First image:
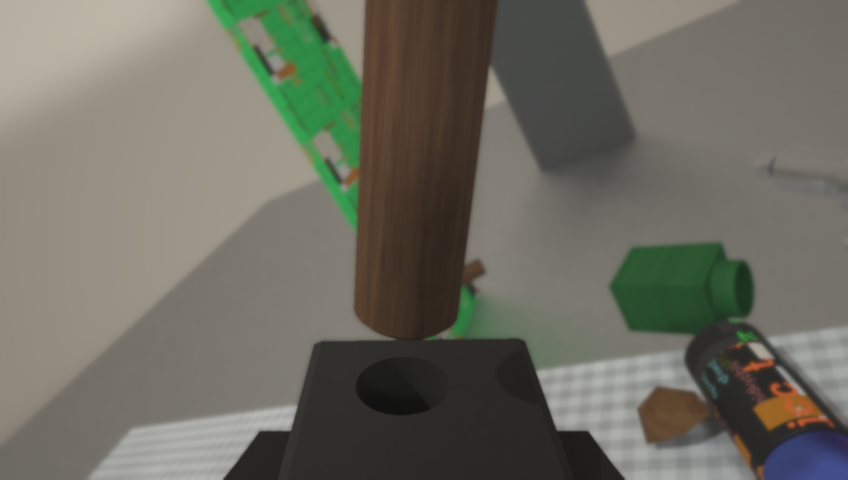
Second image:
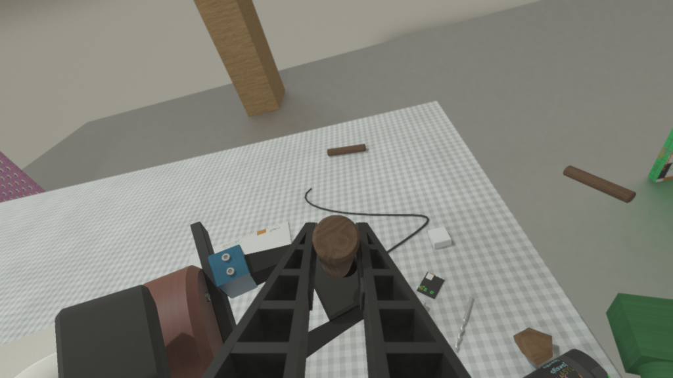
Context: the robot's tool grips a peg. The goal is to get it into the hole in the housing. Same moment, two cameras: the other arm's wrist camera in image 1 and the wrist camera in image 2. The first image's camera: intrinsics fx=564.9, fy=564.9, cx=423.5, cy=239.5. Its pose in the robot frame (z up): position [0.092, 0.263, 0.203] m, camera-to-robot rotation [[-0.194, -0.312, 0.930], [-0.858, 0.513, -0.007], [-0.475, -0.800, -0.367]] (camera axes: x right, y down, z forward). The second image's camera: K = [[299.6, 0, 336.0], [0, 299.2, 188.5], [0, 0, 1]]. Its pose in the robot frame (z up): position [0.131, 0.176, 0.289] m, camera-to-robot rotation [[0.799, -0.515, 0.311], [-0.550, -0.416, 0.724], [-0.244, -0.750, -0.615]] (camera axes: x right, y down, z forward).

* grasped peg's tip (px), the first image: (405, 314)
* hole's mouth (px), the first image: (402, 383)
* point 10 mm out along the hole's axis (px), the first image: (401, 326)
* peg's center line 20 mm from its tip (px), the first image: (417, 168)
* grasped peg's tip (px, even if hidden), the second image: (336, 264)
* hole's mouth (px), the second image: (344, 264)
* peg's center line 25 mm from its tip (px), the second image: (336, 257)
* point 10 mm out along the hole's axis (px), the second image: (345, 260)
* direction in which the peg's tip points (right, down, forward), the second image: [0.00, 0.35, 0.94]
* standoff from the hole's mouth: 15.0 mm
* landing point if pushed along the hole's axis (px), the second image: (337, 269)
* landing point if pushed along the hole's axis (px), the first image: (406, 406)
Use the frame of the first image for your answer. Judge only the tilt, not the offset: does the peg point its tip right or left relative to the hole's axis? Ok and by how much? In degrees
4.5 degrees left
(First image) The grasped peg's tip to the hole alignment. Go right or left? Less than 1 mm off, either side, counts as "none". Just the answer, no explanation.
none
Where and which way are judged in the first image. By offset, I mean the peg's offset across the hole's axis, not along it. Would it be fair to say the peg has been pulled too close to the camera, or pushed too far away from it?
pulled
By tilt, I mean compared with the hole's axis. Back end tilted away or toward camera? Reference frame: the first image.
toward
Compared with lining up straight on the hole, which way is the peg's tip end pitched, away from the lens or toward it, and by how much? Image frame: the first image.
Away from the lens, 1.6°
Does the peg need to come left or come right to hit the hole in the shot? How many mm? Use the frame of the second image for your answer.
Right, 4.4 mm
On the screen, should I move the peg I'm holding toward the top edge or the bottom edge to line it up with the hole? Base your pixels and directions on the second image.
top
